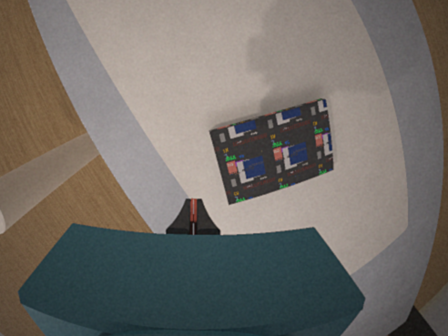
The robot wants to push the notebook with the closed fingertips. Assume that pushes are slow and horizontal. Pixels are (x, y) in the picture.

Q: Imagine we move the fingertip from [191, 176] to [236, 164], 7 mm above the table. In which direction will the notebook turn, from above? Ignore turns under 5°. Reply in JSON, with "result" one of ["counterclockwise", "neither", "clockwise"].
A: {"result": "neither"}
